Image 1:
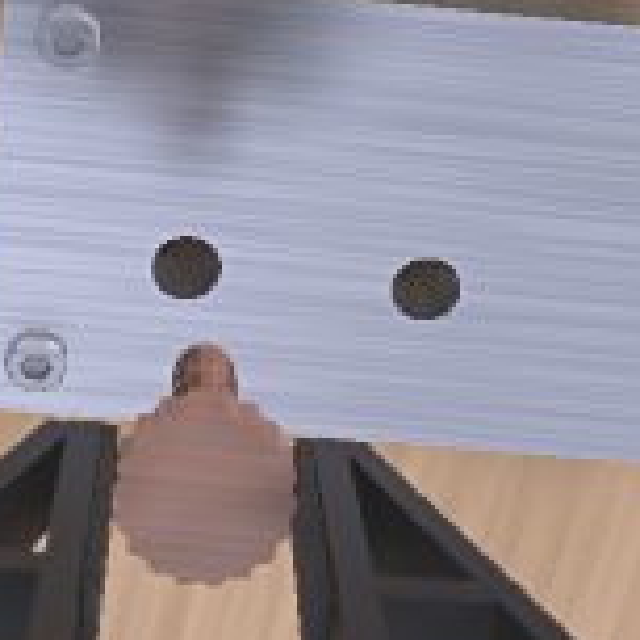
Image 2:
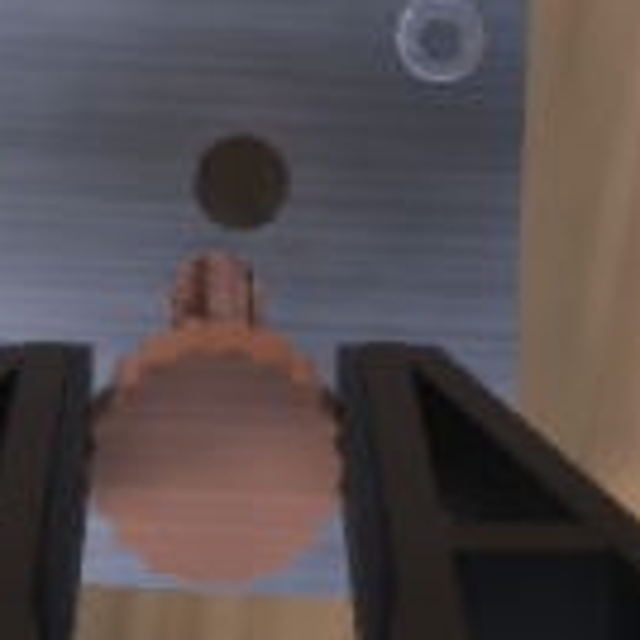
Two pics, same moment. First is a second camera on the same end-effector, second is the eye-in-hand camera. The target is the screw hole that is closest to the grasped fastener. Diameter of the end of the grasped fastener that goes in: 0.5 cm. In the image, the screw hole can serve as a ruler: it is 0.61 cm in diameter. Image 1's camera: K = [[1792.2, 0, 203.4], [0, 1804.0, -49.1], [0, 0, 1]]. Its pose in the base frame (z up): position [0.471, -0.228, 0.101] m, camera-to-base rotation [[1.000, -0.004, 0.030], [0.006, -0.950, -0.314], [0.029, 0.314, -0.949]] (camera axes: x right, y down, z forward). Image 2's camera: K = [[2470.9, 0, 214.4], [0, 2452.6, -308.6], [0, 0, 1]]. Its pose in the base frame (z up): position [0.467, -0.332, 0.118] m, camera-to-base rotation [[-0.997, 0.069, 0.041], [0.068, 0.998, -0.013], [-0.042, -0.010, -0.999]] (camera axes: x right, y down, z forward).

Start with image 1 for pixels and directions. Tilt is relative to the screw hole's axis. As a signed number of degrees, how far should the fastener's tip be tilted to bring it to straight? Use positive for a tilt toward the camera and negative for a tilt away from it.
+10°
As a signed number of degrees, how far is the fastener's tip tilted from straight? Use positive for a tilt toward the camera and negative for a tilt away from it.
-10°
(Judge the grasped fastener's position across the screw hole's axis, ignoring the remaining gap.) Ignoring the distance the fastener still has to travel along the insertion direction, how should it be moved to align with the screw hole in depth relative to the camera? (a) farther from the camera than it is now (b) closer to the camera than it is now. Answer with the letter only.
a
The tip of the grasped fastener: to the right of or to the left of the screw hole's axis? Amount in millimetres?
Right, 1 mm
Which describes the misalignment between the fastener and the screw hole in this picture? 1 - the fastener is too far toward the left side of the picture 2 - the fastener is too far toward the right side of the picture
2
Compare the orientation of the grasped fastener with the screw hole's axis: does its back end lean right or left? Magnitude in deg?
Left, 1 degree
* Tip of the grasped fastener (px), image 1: [204, 373]
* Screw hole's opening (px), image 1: [186, 268]
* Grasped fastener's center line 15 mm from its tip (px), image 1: [204, 460]
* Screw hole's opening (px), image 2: [241, 183]
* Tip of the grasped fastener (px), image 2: [215, 292]
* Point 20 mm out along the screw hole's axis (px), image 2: [230, 252]
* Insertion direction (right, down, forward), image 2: [0.04, 0.01, 1.00]
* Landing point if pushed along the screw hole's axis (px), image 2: [228, 217]
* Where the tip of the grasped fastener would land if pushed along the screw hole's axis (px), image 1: [197, 245]
